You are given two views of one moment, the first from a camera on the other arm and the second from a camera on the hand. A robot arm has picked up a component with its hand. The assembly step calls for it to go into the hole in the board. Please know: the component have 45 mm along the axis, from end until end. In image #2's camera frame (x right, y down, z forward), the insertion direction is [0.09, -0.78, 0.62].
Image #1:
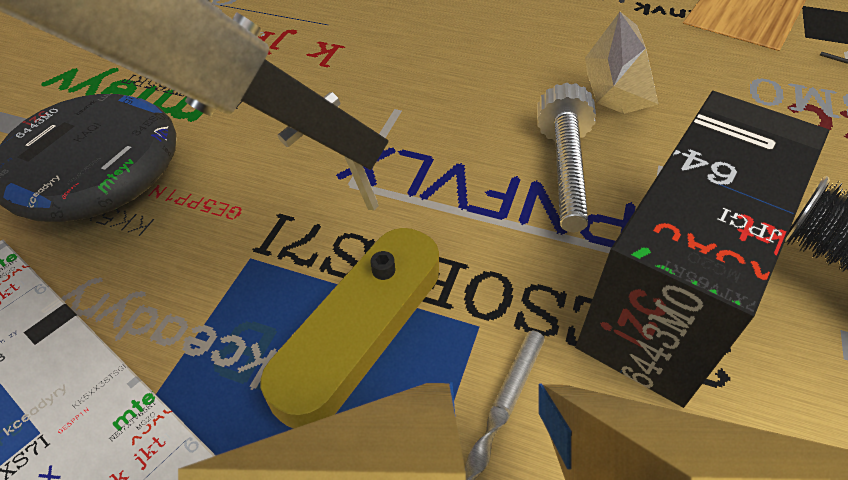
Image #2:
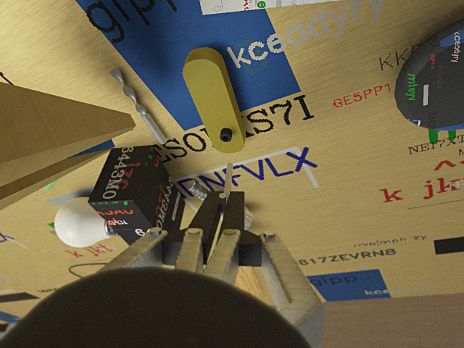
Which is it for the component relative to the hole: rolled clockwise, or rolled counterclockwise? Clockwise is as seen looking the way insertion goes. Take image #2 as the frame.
clockwise
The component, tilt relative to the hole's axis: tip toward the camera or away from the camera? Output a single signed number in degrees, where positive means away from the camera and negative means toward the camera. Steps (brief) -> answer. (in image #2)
If it were straight, the component would be seen about 50° from end-on
It's seen about 39° from end-on
Its rear end leans 50 - 39 = 11° toward the camera, so its tip points away from the camera
Final answer: 11
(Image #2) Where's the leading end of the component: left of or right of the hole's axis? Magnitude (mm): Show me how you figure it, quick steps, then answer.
Tip at [230, 164], hole at [225, 138]
Gap along the axis ≈ 20.2 mm
Pushed straight in, it lands at [233, 141]
Its miss has a component of 8.0 px right
Scale that way ≈ 1.52 px/mm
Offset = 8.0 / 1.52 = 5.3 mm
Final answer: right, 5.3 mm
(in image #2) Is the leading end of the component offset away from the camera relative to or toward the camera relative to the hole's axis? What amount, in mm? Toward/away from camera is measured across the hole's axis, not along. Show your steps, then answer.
Image #2: tip at [230, 164], hole at [225, 138]
Image #1: tip at [372, 205], hole at [382, 259]
Let g be the gap along the axis, d the offset away from image #2's camera, and s the offset to the right in image #2
s ≈ 5.2 mm
In image #2 it looks 15.7 mm out along the axis: 0.72 g + 0.7 d - 0.01 s = 15.7
In image #1 it looks -0.9 mm across the axis (right is positive): 0.88 d - 0.47 s = -0.9
Solving: g = 20.2 mm, d = 1.8 mm
Final answer: away, 1.8 mm
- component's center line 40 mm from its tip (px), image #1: [332, 112]
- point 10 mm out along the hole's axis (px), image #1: [380, 240]
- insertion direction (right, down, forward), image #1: [0.02, 0.65, 0.76]
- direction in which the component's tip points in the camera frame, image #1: [0.18, 0.55, 0.81]
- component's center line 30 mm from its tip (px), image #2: [226, 198]
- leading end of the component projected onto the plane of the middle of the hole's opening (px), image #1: [378, 247]
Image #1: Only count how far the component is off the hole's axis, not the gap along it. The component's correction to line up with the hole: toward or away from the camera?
Toward
